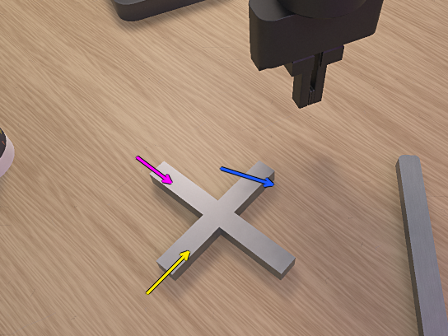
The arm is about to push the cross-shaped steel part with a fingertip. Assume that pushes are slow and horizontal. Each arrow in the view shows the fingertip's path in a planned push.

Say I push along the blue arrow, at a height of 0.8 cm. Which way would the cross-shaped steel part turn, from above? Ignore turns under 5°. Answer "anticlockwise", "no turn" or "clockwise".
clockwise
